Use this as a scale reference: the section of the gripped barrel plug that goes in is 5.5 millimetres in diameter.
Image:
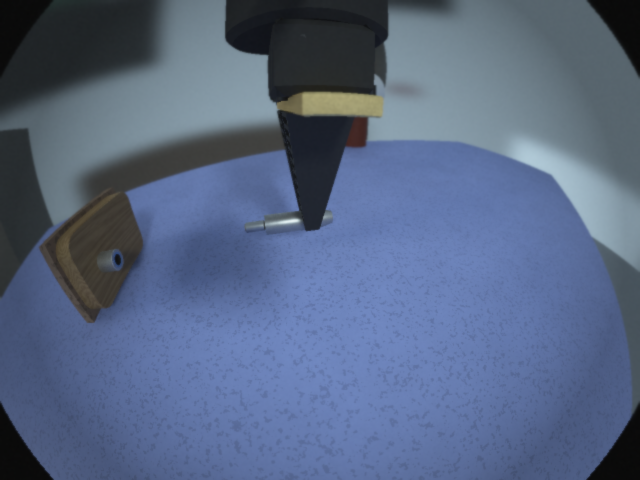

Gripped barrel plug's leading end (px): (245, 227)
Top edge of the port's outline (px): (116, 253)
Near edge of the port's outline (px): (114, 260)
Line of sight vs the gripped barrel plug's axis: 82.6 degrees
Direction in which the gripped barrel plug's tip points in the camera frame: [-0.97, 0.14, -0.19]
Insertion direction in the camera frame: [-0.96, 0.15, -0.23]
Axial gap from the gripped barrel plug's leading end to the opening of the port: 72 mm
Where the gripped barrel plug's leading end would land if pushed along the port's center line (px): (131, 247)
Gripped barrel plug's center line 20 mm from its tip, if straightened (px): (282, 222)
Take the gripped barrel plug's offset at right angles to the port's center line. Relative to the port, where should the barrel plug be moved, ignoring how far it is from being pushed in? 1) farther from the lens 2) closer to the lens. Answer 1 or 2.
2
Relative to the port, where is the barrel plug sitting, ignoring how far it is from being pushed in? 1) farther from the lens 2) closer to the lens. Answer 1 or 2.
1
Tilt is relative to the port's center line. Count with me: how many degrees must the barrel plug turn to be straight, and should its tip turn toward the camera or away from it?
1.8 degrees, toward the camera.
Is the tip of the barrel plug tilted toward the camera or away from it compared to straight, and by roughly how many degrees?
Away from the camera, 1.8°
